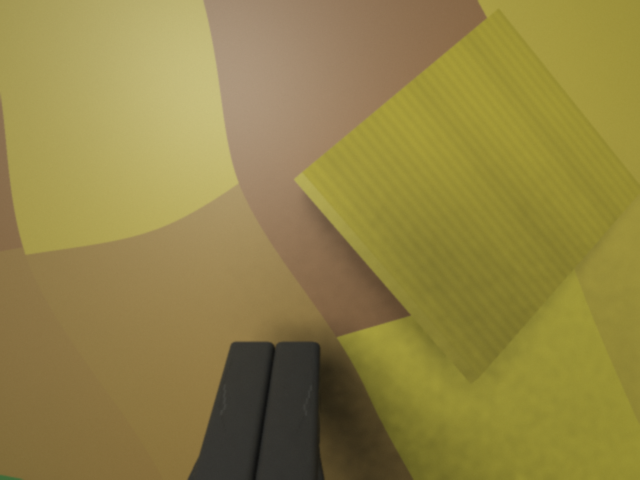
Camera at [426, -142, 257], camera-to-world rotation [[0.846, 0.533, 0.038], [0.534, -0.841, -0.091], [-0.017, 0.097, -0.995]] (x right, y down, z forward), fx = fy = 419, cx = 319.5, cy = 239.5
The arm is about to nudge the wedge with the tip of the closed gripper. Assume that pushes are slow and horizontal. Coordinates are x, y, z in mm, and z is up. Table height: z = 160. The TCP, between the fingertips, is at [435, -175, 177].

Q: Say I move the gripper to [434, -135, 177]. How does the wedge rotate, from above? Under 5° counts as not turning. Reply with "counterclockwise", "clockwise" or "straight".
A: clockwise

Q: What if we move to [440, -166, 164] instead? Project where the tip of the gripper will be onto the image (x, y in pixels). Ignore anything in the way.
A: [323, 322]

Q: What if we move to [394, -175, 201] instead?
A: [0, 278]

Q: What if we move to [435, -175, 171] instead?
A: [280, 353]

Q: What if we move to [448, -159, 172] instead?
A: [372, 328]

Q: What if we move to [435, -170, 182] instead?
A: [287, 353]

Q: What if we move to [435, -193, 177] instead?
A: [228, 438]

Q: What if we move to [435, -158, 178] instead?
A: [322, 294]
